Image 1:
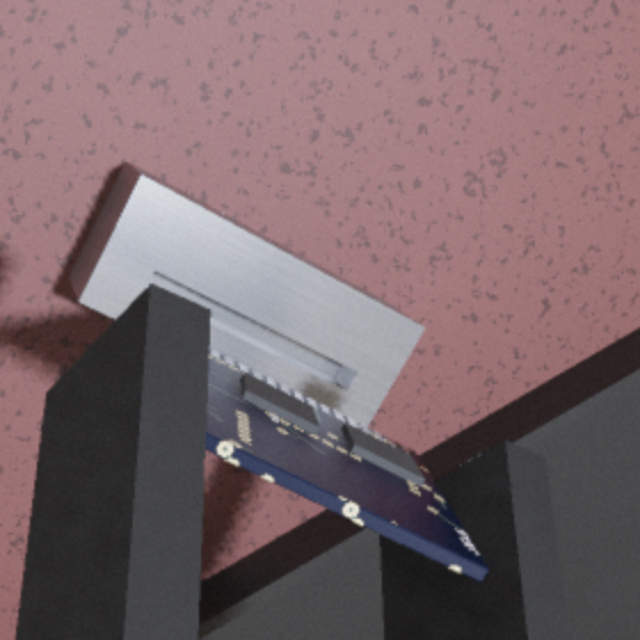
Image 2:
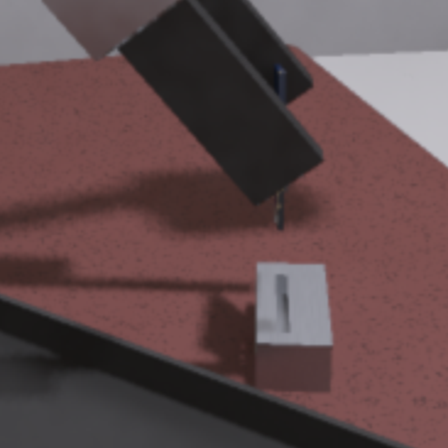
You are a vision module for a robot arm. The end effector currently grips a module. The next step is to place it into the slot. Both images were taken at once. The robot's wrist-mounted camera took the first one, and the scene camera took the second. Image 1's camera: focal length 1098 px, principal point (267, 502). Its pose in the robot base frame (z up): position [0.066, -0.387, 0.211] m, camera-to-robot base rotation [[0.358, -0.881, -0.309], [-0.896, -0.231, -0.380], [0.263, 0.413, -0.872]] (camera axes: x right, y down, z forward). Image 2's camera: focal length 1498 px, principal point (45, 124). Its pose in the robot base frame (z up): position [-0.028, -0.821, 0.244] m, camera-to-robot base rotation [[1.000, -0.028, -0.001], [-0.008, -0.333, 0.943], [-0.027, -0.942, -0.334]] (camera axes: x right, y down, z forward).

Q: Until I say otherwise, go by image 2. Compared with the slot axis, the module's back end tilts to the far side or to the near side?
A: Far side
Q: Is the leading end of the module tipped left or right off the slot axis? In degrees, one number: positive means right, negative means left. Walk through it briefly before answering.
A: Leading end at (278, 221)
30 mm back along its center line: (279, 111)
If it were straight, that would be at (280, 117)
The difference has a component of 1.9 px left
At about 3.75 px/mm, that's 1.9 / 3.75 = 0.5 mm
Its back end leans asin(0.5 / 30) = 1° that way, so its leading end points right
=> 1
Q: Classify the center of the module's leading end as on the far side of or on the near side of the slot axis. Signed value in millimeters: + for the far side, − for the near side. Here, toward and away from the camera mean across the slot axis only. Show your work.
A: Image 2: leading end at (278, 221), slot at (282, 302)
Image 1: leading end at (299, 399), slot at (255, 333)
Let g be the gap along the axis, d the offset away from image 2's camera, and s the offset to the right in image 2
s ≈ -1.8 mm
In image 2 it looks 22.1 mm out along the axis: 0.9 g + 0.44 d = 22.1
In image 1 it looks 10.2 mm out along the axis: 0.38 g - 0.88 d - 0.29 s = 10.2
Solving: g = 24.7 mm, d = -0.3 mm
=> -0.3
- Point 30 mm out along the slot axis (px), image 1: (315, 399)
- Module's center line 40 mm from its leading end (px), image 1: (330, 496)
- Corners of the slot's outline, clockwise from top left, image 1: (154, 270), (357, 371), (347, 390), (144, 291)
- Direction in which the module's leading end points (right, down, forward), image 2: [0.00, 1.00, 0.10]
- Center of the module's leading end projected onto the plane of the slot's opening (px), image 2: (275, 302)
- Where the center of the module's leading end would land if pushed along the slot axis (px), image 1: (252, 345)
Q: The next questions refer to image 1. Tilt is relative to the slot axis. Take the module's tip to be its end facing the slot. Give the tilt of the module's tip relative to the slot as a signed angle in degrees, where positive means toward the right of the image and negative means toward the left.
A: +12°
